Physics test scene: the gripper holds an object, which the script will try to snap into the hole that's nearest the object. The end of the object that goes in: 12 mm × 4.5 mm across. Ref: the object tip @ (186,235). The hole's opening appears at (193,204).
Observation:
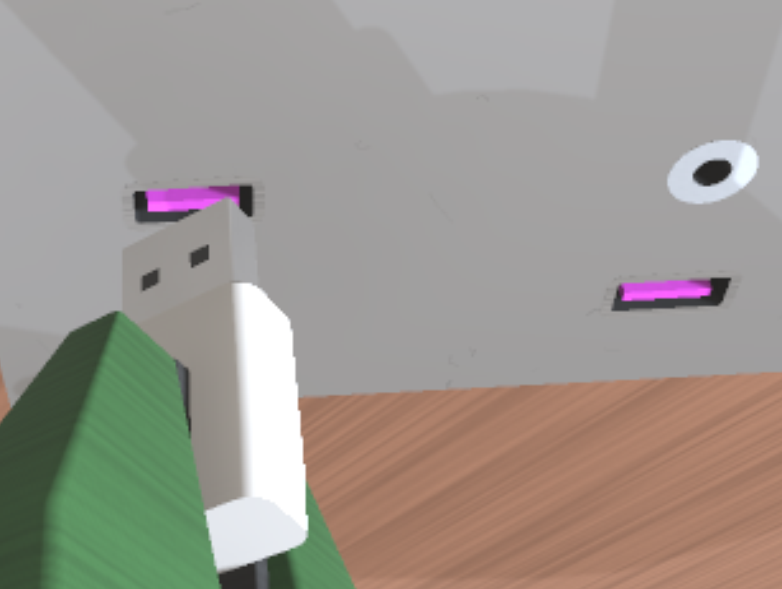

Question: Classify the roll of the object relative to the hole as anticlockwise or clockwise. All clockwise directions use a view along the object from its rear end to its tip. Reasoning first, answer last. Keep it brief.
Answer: Across its tip, its midline runs from (134,261) to (241,208)
Matched to the hole, that would run from (122,239) to (251,231)
So it's rolled about 31° anticlockwise
Final answer: anticlockwise

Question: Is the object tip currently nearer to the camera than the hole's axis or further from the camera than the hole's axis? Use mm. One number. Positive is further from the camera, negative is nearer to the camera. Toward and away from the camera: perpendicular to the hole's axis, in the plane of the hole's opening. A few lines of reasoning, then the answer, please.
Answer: Tip at (186,235), hole at (193,204)
Gap along the axis ≈ 12.7 mm
Pushed straight in, it lands at (183,141)
Its miss has a component of 63.4 px nearer to the camera
Scale that way ≈ 7.25 px/mm
Offset = 63.4 / 7.25 = 8.7 mm
Final answer: -8.7

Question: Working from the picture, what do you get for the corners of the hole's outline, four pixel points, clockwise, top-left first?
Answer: (132,191), (252,183), (253,216), (136,223)

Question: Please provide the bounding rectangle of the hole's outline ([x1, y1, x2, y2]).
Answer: [132, 183, 253, 223]

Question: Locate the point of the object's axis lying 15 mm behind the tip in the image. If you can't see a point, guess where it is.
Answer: (191,362)

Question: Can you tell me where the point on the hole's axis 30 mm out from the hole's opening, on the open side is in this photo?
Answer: (204,442)

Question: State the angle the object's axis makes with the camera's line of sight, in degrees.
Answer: 46

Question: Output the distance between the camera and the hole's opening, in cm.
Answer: 14.5 cm

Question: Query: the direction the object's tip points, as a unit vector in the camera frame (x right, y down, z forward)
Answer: [-0.01, -0.80, 0.60]

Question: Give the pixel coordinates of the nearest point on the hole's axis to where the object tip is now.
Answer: (197,297)
